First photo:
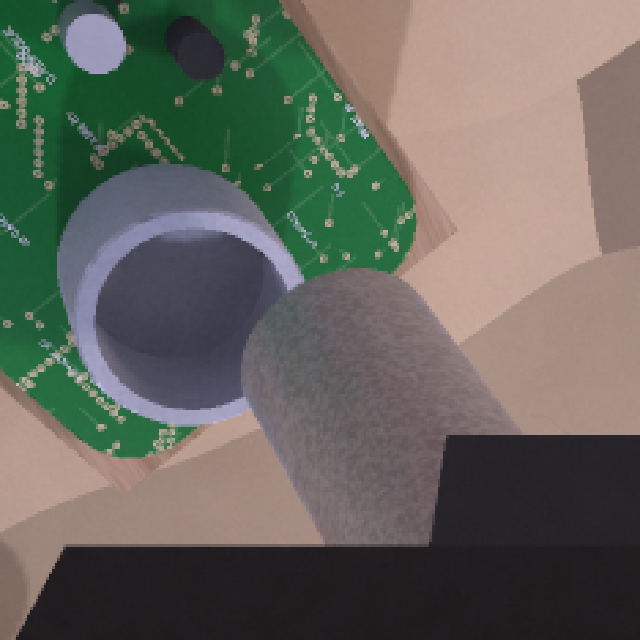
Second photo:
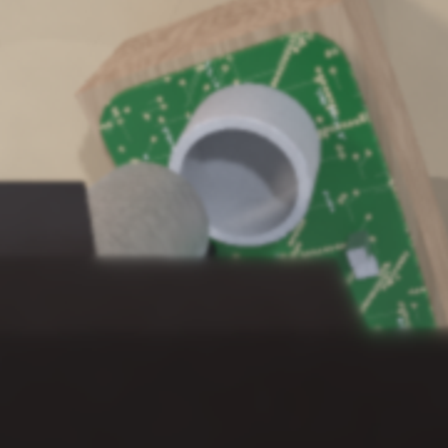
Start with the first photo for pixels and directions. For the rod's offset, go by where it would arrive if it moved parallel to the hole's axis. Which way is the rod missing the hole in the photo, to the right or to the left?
It's missing it to the right.
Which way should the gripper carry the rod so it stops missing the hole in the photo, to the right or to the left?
It should carry it to the left.
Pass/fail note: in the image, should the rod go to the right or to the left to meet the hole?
To the left
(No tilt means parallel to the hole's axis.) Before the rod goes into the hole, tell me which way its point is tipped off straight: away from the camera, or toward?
Toward
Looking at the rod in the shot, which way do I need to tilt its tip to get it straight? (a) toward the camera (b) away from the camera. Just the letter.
b
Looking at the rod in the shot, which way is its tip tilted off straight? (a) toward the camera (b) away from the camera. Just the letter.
a
